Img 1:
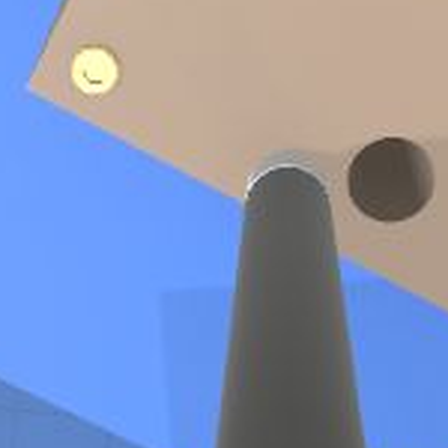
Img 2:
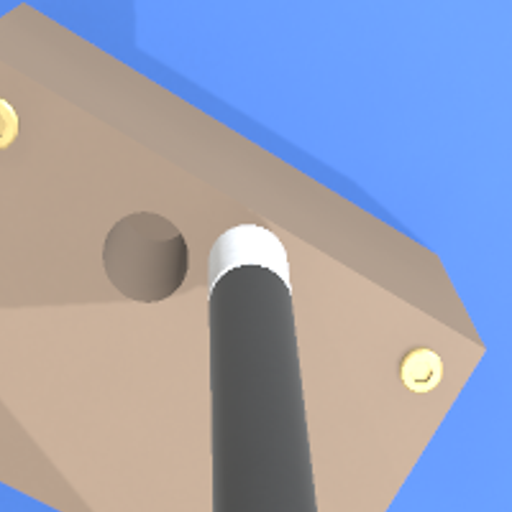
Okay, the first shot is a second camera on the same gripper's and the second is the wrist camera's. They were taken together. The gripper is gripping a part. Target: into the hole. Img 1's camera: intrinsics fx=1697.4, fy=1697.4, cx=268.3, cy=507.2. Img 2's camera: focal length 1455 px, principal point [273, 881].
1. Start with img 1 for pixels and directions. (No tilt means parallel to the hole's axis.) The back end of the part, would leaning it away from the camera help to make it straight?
Yes
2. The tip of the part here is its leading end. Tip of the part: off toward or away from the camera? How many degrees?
Away, 9.0°
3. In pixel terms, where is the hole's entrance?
[391, 180]
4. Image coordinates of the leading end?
[287, 190]
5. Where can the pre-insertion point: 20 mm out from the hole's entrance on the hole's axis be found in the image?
[406, 246]
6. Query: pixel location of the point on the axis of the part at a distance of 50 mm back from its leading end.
[288, 298]
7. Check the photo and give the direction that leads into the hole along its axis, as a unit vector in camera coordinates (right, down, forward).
[-0.01, -0.49, 0.87]
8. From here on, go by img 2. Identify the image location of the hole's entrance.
[145, 258]
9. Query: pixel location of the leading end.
[247, 262]
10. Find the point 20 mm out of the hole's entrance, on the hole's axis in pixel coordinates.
[135, 303]
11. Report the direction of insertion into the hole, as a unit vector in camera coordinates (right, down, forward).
[-0.02, -0.58, 0.82]
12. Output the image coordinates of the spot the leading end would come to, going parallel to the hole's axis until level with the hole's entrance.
[247, 256]
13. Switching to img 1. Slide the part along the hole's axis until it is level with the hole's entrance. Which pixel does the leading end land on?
[286, 181]
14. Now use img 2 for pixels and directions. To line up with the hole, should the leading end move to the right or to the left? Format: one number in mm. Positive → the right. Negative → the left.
-11.2
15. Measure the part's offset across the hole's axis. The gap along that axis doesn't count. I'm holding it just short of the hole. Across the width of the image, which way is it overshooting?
To the right.
